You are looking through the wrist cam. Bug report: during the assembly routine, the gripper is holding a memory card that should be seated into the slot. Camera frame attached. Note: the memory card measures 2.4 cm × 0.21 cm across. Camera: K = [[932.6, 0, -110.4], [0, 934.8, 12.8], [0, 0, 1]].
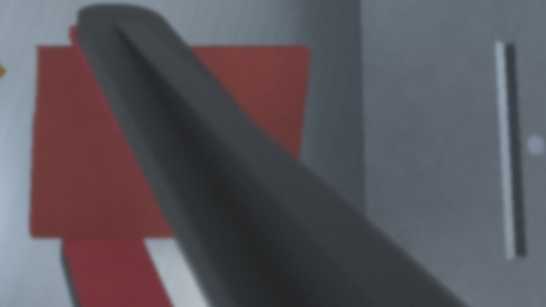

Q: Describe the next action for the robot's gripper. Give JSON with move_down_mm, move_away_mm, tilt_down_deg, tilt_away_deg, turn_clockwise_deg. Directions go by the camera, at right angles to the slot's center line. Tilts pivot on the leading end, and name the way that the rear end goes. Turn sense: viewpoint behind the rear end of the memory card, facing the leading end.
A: {"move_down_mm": -1.3, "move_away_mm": -4.7, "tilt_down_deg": -4, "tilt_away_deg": 1, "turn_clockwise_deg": -24}
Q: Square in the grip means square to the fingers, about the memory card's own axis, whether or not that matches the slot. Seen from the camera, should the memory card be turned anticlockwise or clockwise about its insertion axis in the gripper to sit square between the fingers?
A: Clockwise
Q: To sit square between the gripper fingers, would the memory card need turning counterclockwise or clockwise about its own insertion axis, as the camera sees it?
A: Clockwise
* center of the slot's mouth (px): (510, 147)
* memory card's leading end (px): (298, 143)
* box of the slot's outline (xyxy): [498, 40, 523, 257]
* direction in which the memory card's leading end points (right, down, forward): [1.00, 0.00, 0.00]
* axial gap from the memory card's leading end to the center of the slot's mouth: 22.3 mm
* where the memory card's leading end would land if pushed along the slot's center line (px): (485, 156)
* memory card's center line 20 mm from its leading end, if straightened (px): (131, 131)
